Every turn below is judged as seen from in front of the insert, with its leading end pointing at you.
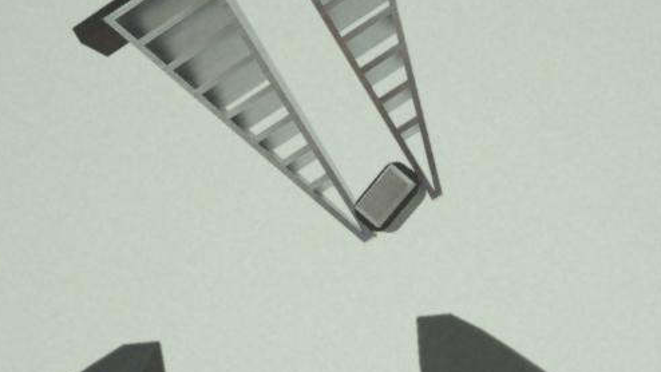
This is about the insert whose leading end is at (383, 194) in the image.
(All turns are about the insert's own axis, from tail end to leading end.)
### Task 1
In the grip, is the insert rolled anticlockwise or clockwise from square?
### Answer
anticlockwise

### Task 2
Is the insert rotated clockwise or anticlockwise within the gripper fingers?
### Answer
anticlockwise

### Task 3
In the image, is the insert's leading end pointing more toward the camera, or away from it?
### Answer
toward
